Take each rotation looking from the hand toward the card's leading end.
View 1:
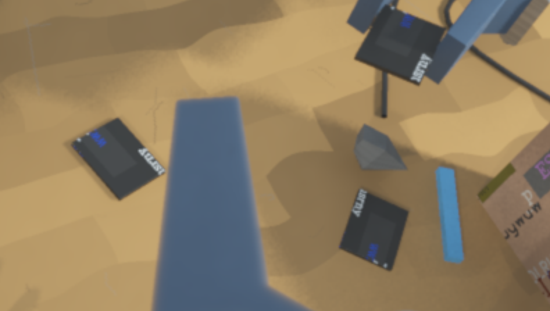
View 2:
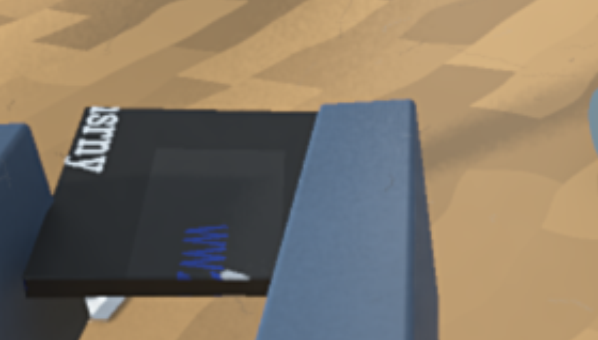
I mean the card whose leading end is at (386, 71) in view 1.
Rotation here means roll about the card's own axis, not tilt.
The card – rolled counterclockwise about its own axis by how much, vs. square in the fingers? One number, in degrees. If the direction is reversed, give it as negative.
-9
